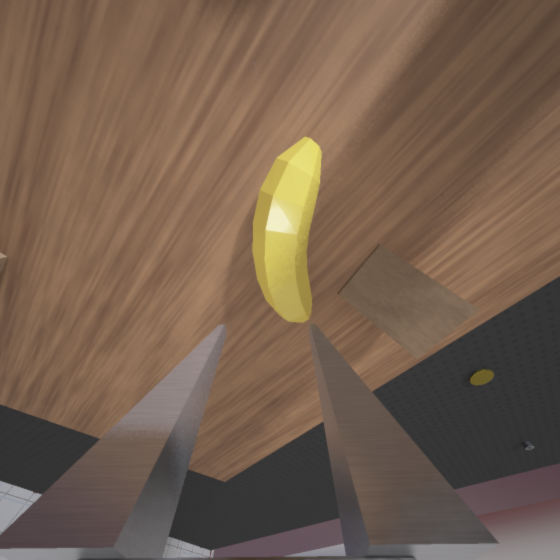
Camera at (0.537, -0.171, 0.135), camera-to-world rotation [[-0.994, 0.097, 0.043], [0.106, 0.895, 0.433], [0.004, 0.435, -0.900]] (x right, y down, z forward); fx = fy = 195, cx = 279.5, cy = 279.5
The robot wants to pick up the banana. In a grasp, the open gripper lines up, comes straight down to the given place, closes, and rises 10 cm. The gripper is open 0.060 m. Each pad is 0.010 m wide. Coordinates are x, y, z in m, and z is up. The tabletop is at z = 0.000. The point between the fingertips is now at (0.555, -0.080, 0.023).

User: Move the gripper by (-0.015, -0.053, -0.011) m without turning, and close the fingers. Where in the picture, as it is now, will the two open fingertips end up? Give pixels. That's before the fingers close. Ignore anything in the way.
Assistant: (234, 251) and (326, 250)

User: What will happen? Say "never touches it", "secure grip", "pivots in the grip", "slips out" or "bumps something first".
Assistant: secure grip

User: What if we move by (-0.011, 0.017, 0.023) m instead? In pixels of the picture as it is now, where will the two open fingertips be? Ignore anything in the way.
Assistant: (239, 370) and (331, 369)

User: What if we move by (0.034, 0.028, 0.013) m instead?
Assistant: (185, 373) and (266, 372)
